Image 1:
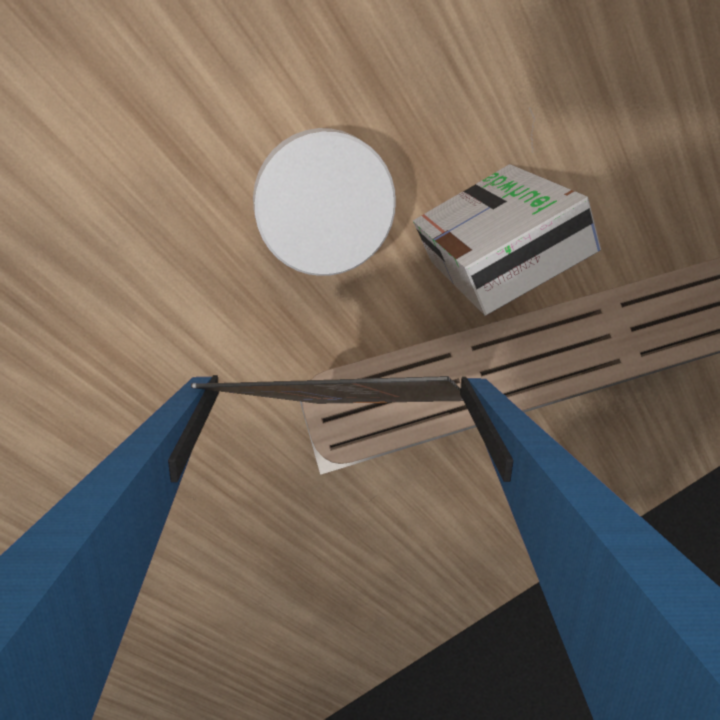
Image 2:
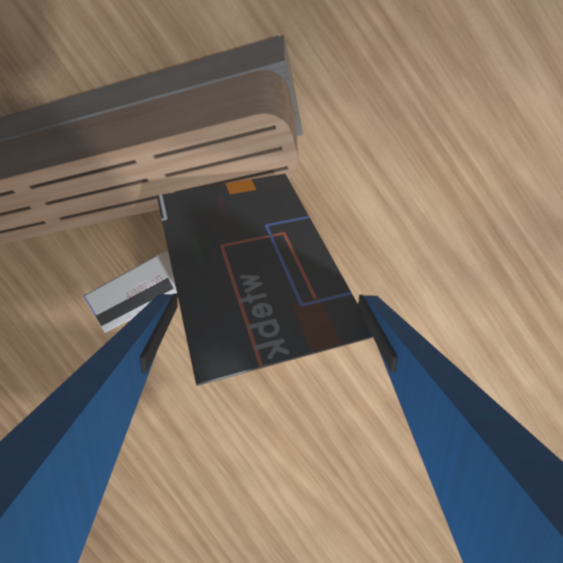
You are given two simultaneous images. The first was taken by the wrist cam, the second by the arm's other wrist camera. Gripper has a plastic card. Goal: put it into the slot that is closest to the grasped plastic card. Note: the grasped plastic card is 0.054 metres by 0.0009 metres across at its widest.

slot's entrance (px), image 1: (391, 400)
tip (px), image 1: (391, 401)
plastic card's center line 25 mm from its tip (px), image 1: (376, 397)
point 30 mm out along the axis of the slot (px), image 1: (401, 389)
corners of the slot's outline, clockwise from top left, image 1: (323, 418), (457, 378), (459, 382), (324, 422)
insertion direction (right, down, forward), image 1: [-0.04, 0.18, 0.98]
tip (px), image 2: (223, 184)
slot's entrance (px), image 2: (221, 162)
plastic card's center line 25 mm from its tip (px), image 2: (237, 223)
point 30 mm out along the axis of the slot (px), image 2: (216, 210)
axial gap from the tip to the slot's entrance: 0.0172 m
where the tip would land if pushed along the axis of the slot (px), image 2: (225, 158)
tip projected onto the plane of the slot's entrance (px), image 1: (386, 406)

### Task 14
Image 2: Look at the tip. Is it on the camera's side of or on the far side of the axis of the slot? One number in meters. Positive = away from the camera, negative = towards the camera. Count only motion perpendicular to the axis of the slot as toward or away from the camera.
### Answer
-0.0027

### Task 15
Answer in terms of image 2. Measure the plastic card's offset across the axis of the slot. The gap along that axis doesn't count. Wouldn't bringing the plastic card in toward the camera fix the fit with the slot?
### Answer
No

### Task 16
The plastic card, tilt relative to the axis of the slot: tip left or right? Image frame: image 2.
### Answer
left

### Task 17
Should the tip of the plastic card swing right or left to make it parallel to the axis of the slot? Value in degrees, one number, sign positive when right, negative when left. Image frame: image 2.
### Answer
+16

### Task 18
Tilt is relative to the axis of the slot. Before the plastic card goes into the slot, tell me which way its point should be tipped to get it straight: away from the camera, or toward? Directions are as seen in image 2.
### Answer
Toward

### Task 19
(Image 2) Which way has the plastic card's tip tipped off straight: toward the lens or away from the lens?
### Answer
Away from the lens, by 7°.

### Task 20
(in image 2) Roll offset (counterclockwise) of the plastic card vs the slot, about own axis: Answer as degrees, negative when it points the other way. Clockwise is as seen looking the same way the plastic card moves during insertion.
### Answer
-17

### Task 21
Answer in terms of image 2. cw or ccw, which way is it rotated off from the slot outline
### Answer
cw

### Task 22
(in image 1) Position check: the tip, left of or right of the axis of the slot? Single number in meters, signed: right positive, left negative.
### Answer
-0.0019
